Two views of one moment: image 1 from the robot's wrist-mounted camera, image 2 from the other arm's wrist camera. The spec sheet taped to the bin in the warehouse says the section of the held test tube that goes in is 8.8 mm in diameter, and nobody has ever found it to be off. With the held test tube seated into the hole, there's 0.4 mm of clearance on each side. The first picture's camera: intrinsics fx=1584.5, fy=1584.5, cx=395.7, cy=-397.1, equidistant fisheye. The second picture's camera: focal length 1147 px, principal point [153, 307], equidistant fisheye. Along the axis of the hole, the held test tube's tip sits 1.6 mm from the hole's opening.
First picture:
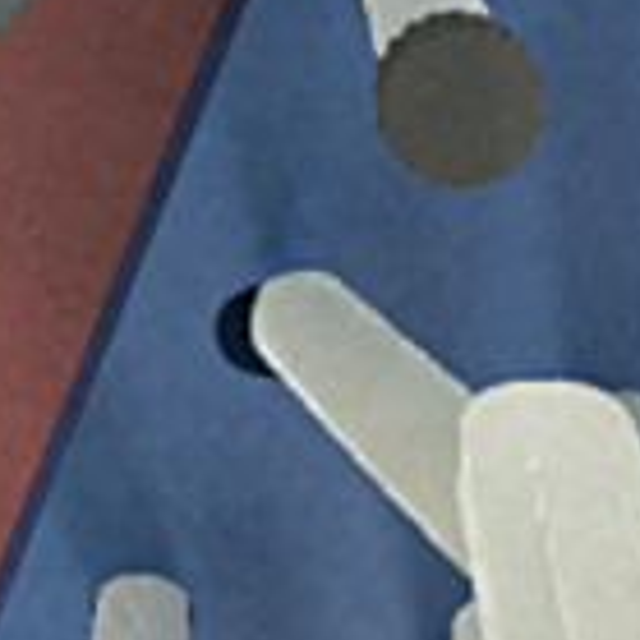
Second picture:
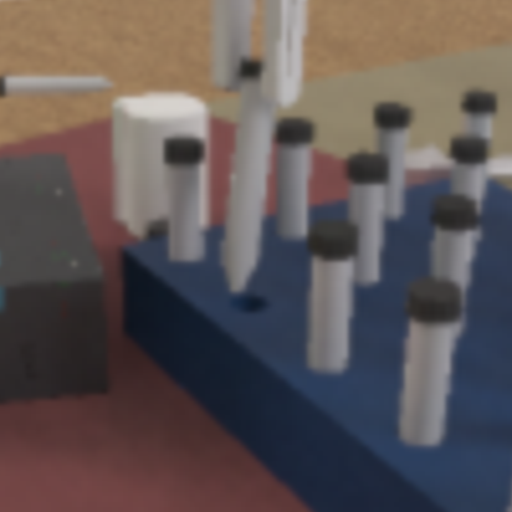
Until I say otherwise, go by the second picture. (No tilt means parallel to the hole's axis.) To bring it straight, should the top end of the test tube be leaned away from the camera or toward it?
Lean it 17 degrees toward the camera.

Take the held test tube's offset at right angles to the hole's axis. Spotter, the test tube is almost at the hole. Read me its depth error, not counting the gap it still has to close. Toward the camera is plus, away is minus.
-3.4 mm
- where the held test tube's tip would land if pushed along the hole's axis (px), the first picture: [273, 283]
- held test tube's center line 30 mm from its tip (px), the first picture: [407, 421]
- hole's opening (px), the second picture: [249, 303]
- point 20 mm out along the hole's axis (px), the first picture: [270, 444]
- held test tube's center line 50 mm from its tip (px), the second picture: [259, 91]
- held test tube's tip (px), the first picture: [273, 290]
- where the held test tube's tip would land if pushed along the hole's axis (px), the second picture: [235, 297]
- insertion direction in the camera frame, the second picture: [0.02, 0.90, 0.44]
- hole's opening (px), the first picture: [268, 331]

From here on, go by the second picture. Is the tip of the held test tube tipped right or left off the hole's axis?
left

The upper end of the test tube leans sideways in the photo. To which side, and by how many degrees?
Right, 6°
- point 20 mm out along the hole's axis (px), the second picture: [250, 228]
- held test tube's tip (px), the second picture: [235, 291]

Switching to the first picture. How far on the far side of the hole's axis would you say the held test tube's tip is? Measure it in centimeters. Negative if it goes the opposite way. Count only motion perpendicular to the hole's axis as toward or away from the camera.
-0.48

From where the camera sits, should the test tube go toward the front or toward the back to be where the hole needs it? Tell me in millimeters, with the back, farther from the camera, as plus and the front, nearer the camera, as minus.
+4.8 mm

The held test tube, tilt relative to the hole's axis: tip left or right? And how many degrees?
left, 17°

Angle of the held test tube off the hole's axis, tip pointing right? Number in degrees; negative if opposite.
-17
